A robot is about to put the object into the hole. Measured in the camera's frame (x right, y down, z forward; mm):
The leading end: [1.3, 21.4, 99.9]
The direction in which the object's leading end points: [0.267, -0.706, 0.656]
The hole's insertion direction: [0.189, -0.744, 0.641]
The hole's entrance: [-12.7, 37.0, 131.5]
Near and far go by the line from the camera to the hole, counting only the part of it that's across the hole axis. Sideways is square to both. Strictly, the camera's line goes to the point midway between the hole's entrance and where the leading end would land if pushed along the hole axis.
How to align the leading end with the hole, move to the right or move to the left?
left

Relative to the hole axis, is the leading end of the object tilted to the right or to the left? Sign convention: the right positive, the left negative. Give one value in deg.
5

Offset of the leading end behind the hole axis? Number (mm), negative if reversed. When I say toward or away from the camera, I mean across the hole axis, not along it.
-36.0

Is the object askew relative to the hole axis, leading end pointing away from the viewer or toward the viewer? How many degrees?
away, 1 degree
